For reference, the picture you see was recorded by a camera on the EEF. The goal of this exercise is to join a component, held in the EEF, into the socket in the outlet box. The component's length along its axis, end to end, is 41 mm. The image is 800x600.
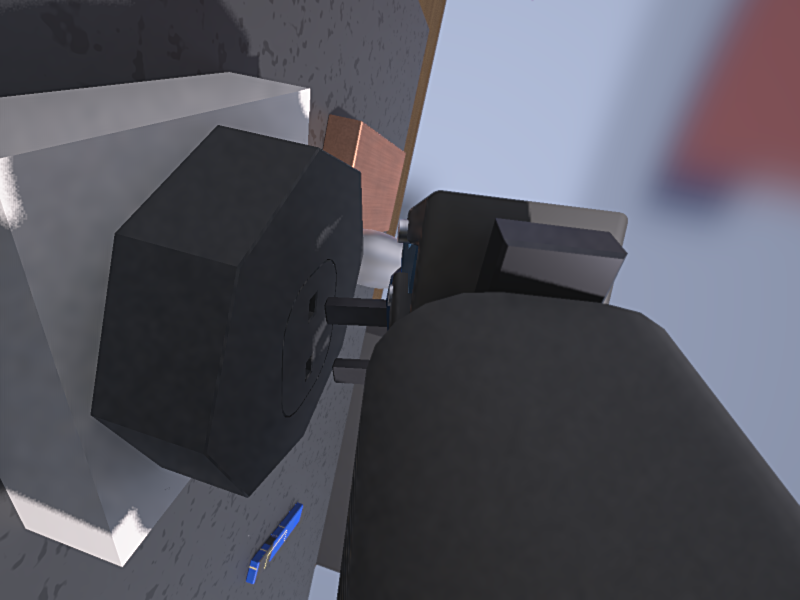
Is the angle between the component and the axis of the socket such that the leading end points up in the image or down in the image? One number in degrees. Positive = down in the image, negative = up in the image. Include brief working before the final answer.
Leading end at (330, 341)
10 mm back along its center line: (365, 343)
If it were straight, that would be at (363, 351)
The difference has a component of 7.9 px up in the image
At about 3.56 px/mm, that's 7.9 / 3.56 = 2.2 mm
Its rear end leans asin(2.2 / 10) = 13° that way, so its leading end points down in the image
Answer: 13
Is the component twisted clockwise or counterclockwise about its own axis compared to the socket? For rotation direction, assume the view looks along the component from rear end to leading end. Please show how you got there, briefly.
Across its leading end, its midline runs from (325, 300) to (335, 377)
Matched to the socket, that would run from (326, 299) to (334, 379)
So it's rolled about 3° counterclockwise
Answer: Counterclockwise
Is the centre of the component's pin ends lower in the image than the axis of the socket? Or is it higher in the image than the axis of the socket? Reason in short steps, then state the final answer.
Leading end at (330, 341), socket at (311, 338)
Gap along the axis ≈ 6.1 mm
Pushed straight in, it lands at (310, 336)
Its miss has a component of 2.2 px up in the image
Scale that way ≈ 3.5 px/mm
Offset = 2.2 / 3.5 = 0.6 mm
Answer: Higher
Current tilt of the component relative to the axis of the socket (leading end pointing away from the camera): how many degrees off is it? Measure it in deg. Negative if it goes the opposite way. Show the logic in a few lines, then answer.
If it were straight, the component would be seen about 75° from end-on
It's seen about 77° from end-on
Its rear end leans 77 - 75 = 2° away from the camera, so its leading end points toward the camera
Answer: -2
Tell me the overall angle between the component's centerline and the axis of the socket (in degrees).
13°
